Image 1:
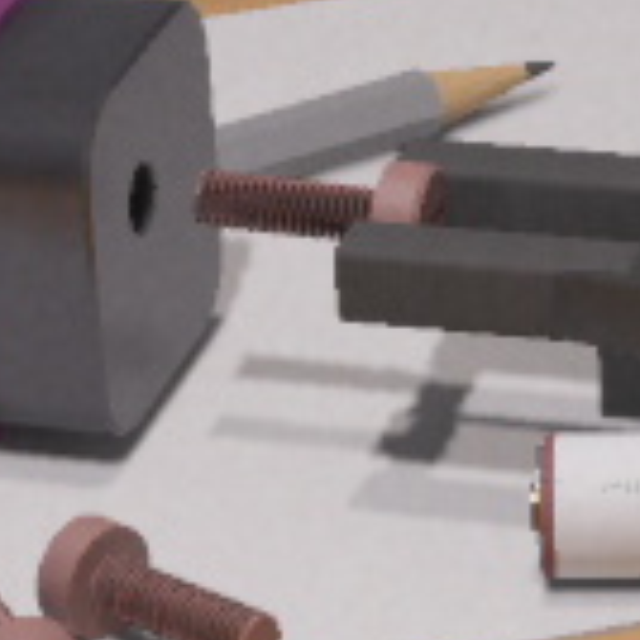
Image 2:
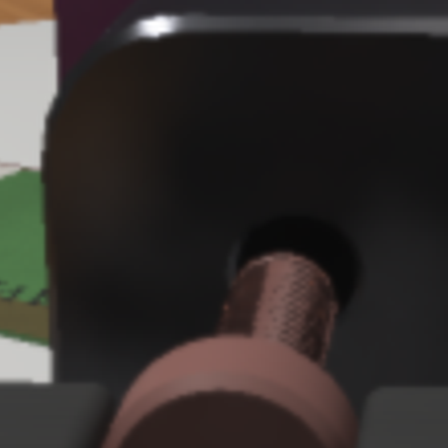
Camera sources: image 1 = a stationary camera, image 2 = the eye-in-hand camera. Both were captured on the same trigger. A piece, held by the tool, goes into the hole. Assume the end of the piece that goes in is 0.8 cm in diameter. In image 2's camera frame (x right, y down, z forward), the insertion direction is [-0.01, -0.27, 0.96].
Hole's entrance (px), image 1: (142, 197)

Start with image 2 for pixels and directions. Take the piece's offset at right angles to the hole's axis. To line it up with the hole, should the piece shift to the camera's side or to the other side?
the other side

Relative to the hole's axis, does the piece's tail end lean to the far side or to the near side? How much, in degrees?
1 deg to the far side
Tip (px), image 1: (203, 197)
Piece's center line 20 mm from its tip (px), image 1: (347, 213)
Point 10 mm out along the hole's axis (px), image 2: (281, 320)
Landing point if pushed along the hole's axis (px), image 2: (295, 265)
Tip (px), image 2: (283, 302)
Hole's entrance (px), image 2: (295, 275)
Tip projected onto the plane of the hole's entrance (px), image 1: (142, 191)
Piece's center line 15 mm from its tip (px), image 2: (258, 384)
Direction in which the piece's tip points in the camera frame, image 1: [-0.95, -0.12, 0.29]

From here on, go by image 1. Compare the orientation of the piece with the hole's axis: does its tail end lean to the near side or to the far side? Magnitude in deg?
1 deg to the far side
